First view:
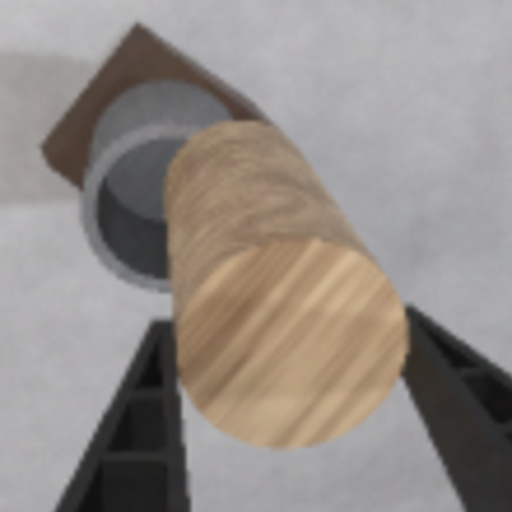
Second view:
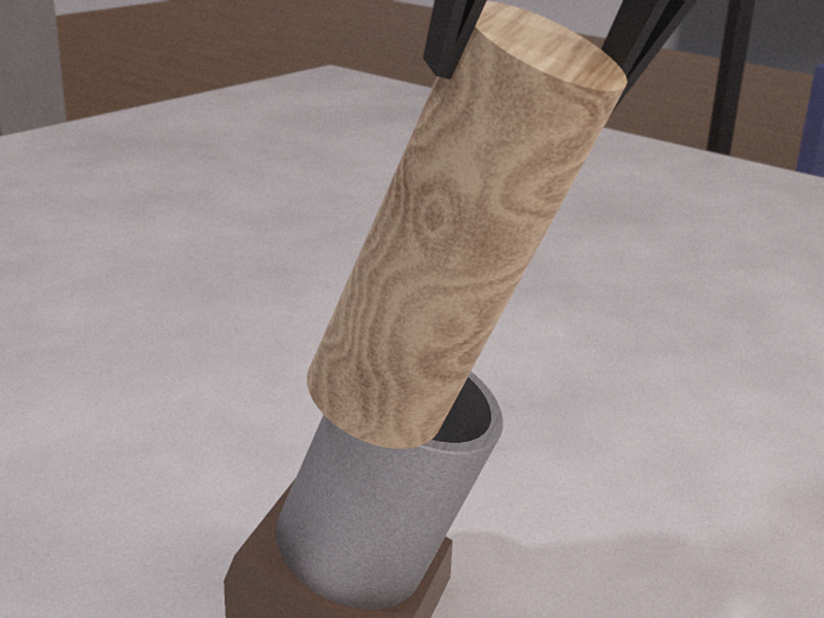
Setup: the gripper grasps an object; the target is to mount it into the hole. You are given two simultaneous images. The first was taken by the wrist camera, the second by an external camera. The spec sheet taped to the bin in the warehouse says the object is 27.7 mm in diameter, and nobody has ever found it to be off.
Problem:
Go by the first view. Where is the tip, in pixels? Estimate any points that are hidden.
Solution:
(238, 191)
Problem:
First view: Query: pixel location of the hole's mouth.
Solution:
(171, 210)
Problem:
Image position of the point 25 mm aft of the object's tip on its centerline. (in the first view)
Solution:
(251, 229)
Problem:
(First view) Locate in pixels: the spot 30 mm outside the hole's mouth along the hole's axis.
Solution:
(176, 264)
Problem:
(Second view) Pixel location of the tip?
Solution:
(374, 396)
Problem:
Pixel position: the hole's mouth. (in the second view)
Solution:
(425, 393)
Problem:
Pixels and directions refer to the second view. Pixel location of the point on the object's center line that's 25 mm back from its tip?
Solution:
(424, 296)
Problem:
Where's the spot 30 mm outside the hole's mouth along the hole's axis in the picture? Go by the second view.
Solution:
(485, 272)
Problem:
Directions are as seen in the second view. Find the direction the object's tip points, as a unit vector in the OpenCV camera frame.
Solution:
[-0.38, 0.77, 0.51]
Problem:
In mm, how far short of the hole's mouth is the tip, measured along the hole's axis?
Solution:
0.6 mm
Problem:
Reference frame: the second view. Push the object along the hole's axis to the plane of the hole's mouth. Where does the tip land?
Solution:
(373, 399)
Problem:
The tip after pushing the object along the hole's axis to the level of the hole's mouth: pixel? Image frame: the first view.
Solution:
(238, 191)
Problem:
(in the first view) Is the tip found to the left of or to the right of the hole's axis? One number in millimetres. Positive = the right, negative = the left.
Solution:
13.0
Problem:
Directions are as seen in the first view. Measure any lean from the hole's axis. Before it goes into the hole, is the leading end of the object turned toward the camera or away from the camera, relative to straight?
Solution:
away
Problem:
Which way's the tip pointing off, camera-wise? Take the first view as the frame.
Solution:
Away from the camera.
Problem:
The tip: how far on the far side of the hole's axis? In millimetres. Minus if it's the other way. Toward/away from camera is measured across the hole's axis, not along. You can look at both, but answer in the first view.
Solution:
-1.0
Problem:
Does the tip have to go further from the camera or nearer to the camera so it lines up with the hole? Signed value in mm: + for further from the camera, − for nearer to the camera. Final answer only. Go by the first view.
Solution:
1.0
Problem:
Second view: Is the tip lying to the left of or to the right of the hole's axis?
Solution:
Left
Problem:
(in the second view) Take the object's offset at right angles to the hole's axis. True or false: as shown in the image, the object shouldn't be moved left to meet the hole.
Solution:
True
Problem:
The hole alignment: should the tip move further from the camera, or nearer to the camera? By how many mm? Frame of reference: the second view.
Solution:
9.7 mm further
